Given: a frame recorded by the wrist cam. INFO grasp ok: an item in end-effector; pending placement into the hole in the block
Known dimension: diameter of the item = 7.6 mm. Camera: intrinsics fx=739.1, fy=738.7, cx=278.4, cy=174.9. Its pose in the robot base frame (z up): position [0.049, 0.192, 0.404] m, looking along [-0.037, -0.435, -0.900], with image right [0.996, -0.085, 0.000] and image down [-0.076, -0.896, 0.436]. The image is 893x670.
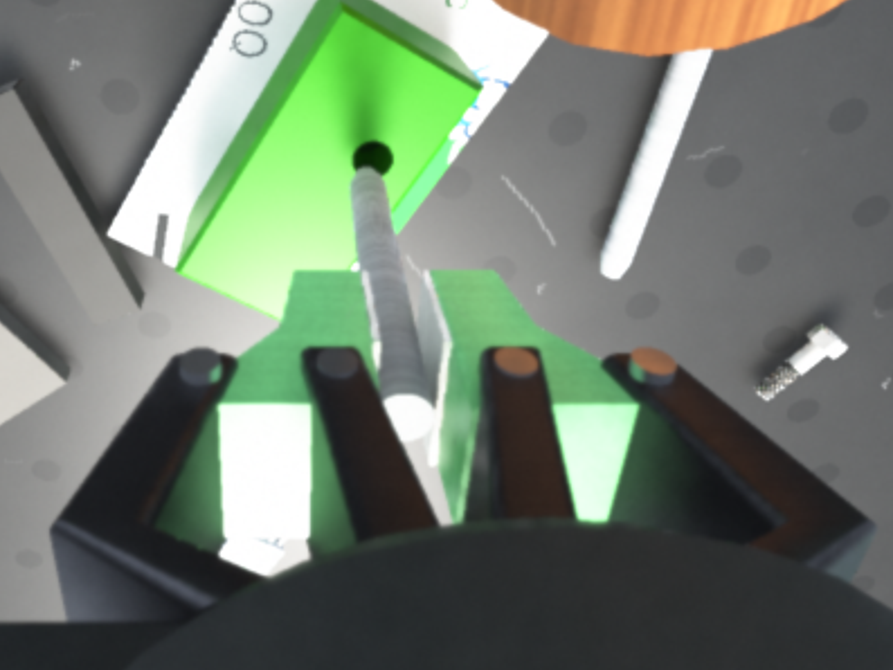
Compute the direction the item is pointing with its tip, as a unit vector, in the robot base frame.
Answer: [0.04, -0.01, -1.00]
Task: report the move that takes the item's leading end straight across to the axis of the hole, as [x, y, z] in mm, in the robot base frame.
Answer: [1.7, 3.1, 0.0]
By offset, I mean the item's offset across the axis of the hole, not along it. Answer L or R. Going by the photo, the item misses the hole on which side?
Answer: L
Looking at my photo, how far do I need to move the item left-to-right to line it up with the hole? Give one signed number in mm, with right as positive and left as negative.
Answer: +2.3 mm
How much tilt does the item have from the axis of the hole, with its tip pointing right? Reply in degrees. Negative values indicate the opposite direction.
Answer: +2
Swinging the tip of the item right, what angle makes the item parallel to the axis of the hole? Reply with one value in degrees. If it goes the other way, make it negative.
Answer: -2
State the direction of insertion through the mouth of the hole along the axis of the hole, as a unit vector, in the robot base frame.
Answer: [0.00, 0.00, -1.00]
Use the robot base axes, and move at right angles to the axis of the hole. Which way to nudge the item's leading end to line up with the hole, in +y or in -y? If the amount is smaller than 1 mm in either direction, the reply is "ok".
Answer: +y
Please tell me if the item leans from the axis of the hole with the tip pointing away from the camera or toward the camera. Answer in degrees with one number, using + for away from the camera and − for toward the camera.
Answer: +1
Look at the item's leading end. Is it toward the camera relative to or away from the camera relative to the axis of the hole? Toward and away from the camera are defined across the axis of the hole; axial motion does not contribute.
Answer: Away
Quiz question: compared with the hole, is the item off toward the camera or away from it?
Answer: Away from it
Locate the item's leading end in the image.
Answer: (366, 178)
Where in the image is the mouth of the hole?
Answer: (372, 160)
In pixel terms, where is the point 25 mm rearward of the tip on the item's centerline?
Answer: (375, 238)
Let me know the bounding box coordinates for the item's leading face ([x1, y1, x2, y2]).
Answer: [353, 167, 378, 189]
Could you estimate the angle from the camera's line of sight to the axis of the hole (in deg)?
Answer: 26°
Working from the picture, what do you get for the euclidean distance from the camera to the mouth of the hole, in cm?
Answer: 15.8 cm
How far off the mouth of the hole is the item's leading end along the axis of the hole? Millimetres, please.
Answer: 2.1 mm
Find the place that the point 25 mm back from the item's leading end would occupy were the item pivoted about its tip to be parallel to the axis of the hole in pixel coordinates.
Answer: (380, 239)
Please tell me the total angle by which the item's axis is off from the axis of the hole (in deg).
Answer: 2°
